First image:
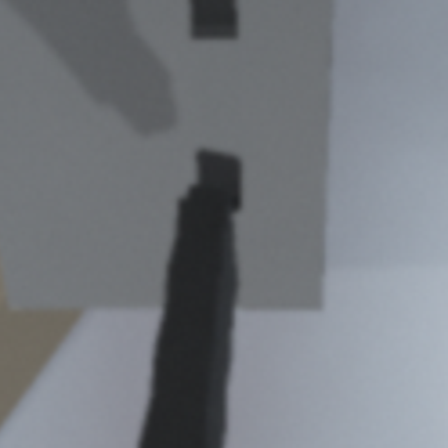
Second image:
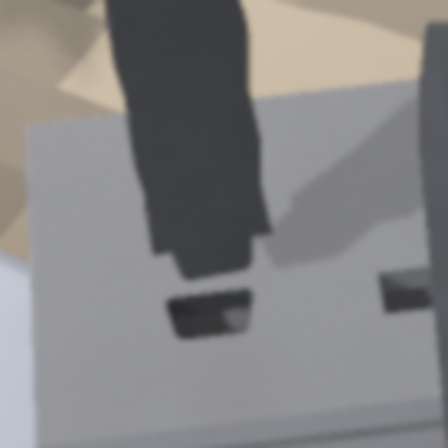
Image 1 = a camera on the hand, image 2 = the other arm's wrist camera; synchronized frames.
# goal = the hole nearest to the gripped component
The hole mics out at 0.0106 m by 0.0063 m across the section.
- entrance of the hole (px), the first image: [219, 184]
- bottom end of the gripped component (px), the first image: [212, 215]
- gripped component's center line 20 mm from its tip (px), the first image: [202, 303]
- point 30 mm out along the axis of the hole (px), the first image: [210, 306]
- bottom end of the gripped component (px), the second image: [213, 257]
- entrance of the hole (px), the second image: [210, 314]
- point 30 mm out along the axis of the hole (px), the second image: [188, 157]
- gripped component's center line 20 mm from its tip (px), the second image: [195, 144]
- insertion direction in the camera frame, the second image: [0.06, 0.64, 0.76]
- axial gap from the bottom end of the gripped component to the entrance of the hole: 11 mm
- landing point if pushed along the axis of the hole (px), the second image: [220, 309]
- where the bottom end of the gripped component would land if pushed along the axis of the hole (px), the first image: [215, 176]

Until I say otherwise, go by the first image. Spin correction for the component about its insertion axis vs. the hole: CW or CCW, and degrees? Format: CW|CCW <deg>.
CW 4

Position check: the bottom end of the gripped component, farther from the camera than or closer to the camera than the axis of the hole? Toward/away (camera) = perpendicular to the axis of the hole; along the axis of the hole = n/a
closer

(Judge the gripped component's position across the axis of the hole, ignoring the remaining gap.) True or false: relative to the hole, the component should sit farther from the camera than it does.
True

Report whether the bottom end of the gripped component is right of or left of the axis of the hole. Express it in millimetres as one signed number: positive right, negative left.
-1

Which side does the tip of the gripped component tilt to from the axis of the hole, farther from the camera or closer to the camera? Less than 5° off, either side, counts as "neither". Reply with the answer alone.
neither
